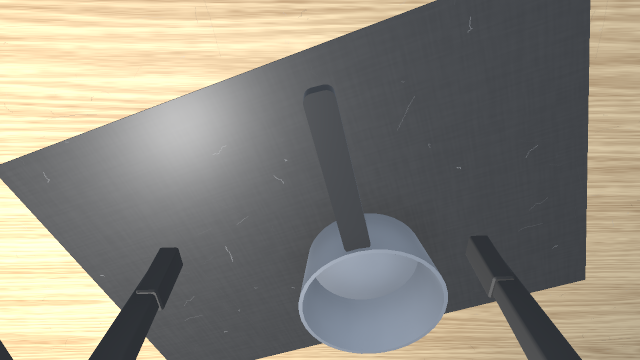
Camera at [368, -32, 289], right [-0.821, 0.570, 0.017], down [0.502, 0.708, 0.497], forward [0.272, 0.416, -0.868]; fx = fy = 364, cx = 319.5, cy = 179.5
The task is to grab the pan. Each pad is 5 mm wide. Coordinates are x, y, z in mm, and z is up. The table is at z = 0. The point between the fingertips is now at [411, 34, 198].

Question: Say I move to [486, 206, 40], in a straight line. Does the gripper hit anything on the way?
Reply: Yes

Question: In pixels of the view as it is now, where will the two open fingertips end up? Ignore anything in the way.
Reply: [307, 290] and [404, 287]

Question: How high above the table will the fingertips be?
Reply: 40 mm

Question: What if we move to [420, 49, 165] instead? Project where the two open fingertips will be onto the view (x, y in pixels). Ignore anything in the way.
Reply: [216, 232] and [433, 224]

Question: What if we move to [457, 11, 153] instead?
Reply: [100, 200] and [310, 191]

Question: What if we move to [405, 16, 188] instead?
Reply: [162, 191] and [448, 180]

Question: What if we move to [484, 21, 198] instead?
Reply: [12, 322] and [266, 312]

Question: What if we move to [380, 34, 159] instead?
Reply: [268, 154] and [504, 145]

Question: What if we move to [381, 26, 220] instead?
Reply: [217, 241] and [600, 226]
